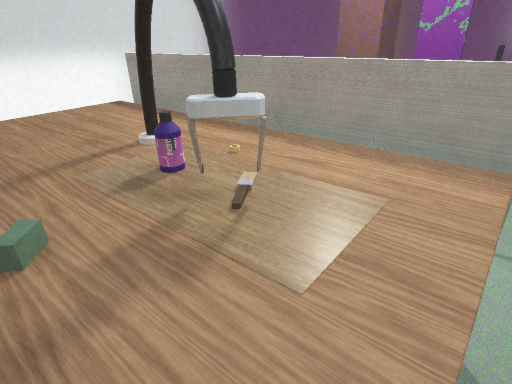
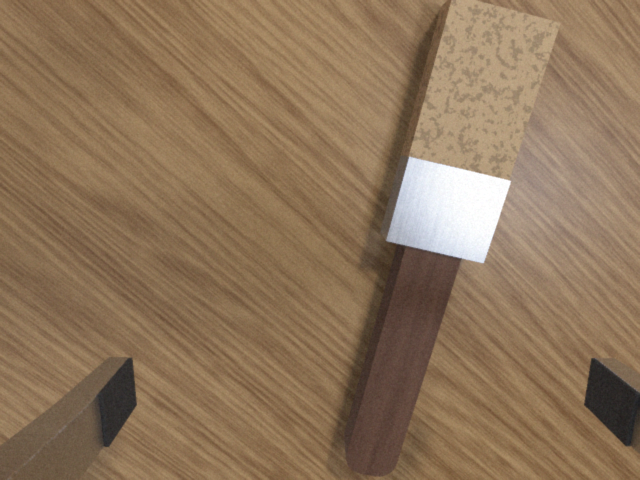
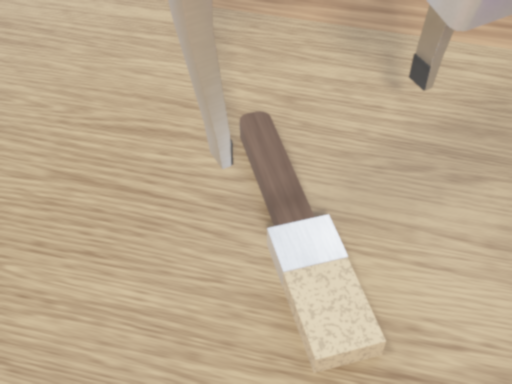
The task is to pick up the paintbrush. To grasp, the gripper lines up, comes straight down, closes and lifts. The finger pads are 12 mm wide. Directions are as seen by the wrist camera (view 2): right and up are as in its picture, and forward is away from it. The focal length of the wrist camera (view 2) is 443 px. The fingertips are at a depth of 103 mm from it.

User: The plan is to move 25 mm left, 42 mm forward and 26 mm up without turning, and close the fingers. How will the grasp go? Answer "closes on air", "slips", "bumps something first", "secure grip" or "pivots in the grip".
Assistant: bumps something first
